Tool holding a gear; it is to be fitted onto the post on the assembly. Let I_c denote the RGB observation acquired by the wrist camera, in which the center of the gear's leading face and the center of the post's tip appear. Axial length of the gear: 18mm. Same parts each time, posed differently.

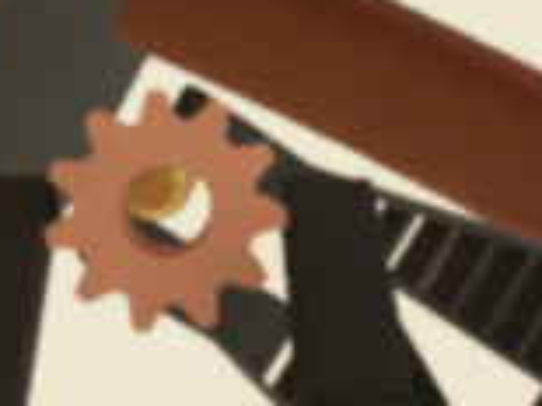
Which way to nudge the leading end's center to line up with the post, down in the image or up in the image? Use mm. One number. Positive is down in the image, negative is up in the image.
-1.3
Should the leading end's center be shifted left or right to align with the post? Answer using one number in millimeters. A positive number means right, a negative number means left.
-1.7
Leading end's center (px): [168, 203]
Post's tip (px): [152, 186]
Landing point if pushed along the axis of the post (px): [165, 196]
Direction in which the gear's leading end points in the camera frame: [0.01, 0.09, 1.00]

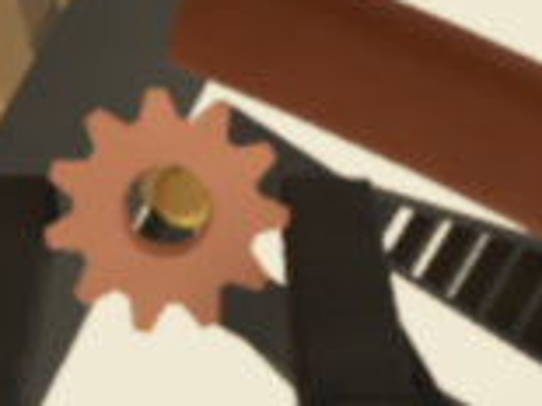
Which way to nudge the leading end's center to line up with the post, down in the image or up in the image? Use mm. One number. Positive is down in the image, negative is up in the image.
-0.1
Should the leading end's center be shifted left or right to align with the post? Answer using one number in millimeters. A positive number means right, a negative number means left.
1.8
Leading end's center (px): [167, 204]
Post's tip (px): [185, 194]
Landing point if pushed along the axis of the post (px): [172, 195]
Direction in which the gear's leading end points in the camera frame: [-0.01, 0.09, 1.00]

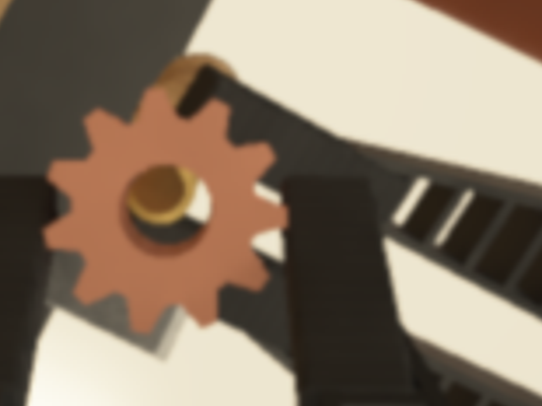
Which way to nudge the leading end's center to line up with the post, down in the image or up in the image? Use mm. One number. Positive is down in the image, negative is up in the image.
-1.1
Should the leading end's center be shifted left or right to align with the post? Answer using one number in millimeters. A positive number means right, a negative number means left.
-1.5
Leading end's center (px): [168, 203]
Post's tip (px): [158, 188]
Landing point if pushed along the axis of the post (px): [171, 197]
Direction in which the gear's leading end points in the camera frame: [0.01, 0.09, 1.00]

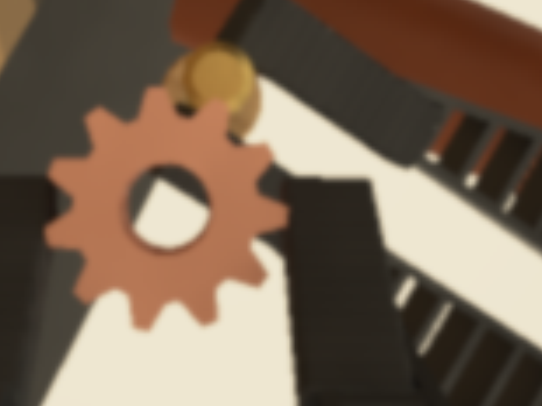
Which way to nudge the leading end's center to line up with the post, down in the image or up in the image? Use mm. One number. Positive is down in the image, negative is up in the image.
-15.6
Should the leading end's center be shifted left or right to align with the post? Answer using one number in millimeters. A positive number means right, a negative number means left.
6.1
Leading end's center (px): [168, 204]
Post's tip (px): [218, 77]
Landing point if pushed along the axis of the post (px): [169, 203]
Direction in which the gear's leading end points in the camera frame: [0.00, 0.10, 0.99]

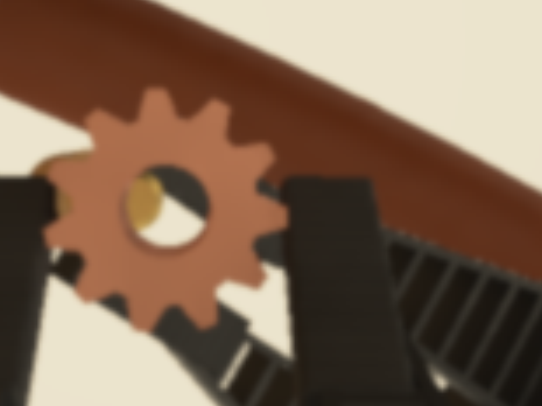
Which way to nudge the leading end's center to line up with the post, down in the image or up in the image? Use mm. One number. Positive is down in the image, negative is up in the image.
0.0
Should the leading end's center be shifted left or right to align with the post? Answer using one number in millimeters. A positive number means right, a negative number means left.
0.0
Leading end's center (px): [168, 203]
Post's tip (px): [133, 200]
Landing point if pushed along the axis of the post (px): [133, 200]
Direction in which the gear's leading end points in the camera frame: [0.01, 0.09, 1.00]
